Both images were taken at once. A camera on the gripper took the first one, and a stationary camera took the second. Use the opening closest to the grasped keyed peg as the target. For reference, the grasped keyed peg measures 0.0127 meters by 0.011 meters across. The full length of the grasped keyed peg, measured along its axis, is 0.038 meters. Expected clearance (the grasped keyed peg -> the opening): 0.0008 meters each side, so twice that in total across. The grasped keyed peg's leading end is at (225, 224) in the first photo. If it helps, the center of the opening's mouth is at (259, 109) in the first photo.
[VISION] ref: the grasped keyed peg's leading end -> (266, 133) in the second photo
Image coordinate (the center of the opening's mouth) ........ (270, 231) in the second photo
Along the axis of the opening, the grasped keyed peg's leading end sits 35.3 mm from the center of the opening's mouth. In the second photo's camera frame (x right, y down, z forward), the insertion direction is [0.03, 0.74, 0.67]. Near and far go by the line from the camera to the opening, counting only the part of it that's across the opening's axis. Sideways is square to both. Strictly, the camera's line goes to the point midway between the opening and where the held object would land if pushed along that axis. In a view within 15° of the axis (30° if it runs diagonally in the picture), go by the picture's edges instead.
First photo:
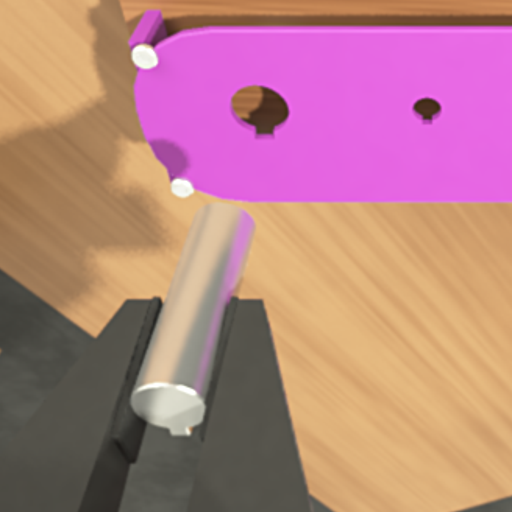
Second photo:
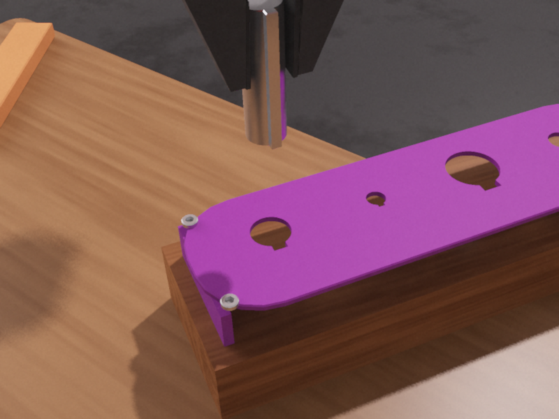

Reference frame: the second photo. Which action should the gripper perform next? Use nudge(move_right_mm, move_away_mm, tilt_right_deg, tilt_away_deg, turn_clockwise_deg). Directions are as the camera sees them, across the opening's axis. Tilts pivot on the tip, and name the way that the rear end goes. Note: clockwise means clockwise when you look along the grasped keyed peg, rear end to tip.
nudge(0.0, -0.4, 0, 0, 0)

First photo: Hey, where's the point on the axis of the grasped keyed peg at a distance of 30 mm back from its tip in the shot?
(182, 363)

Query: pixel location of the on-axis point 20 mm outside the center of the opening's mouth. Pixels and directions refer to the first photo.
(241, 170)

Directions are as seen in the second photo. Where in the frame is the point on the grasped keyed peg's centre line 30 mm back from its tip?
(261, 30)

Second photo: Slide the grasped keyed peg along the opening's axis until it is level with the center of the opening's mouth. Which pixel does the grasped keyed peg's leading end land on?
(270, 230)

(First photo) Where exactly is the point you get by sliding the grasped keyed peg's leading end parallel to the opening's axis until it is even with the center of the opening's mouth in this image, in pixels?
(260, 108)
